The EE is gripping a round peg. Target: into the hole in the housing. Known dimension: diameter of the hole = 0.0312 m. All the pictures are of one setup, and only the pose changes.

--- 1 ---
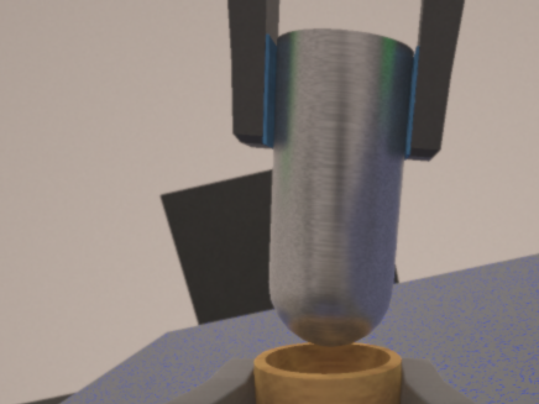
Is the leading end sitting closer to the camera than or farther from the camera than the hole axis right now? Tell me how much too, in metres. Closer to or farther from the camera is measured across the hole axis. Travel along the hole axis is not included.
0.0058 m farther
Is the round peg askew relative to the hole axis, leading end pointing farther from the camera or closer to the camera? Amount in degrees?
1° farther
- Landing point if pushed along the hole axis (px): (328, 351)

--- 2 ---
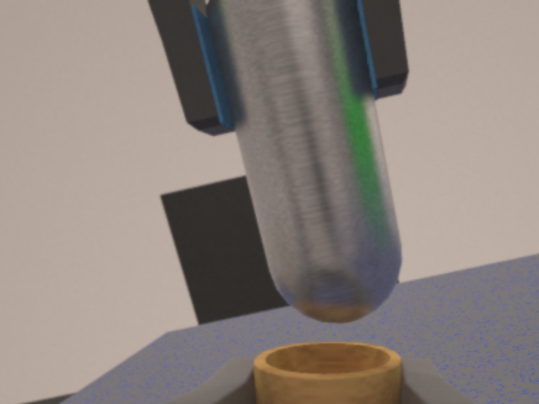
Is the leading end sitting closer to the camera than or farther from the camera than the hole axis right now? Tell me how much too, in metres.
0.0045 m closer
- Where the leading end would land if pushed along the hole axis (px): (349, 361)

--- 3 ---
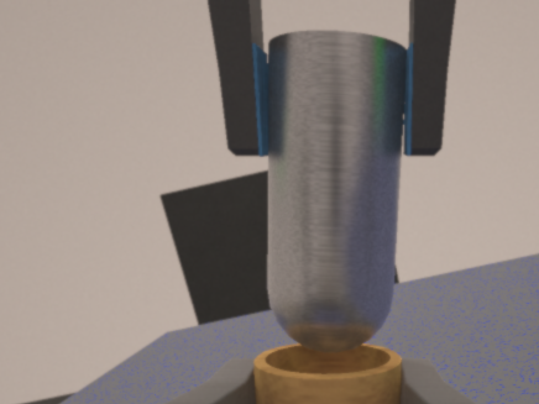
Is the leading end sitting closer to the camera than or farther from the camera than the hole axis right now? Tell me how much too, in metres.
0.0032 m farther
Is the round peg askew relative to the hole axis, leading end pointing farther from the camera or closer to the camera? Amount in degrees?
0°
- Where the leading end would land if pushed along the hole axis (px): (329, 354)

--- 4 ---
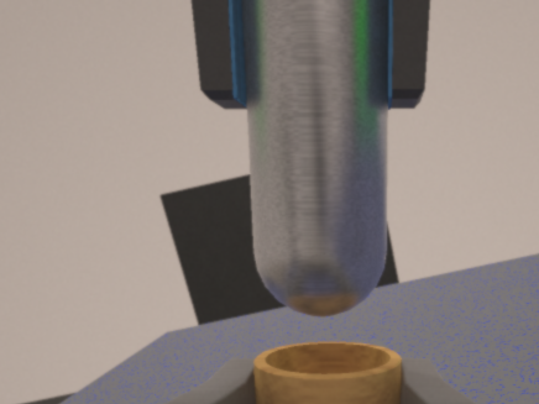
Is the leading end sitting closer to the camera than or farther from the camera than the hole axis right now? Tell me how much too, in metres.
0.0016 m closer
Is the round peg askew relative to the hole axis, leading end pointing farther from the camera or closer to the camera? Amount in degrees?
0°
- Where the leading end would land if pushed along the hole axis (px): (322, 358)

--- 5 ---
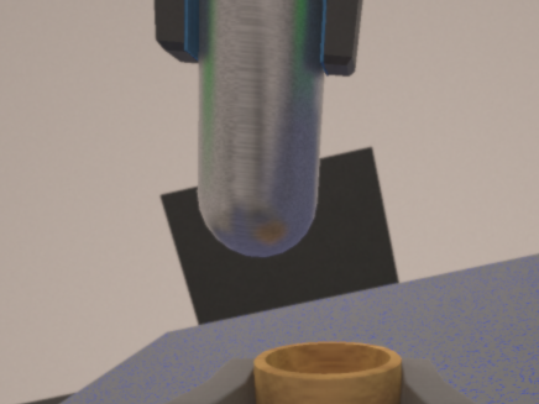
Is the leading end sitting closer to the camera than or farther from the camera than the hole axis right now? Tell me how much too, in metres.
0.0215 m farther
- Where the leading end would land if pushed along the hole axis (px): (260, 340)

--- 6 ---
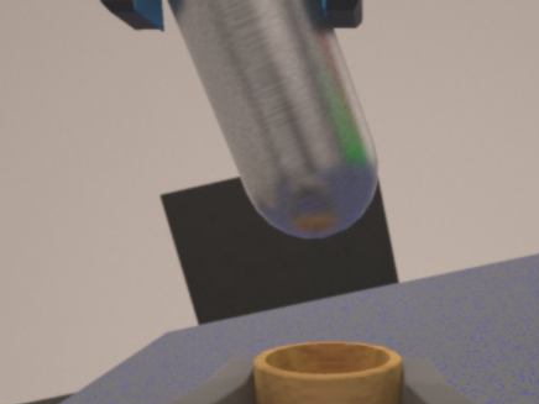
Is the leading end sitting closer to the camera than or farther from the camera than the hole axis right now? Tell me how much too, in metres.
0.0017 m closer
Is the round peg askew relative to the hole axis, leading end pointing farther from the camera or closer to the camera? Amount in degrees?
1° closer
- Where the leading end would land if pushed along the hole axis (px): (336, 358)
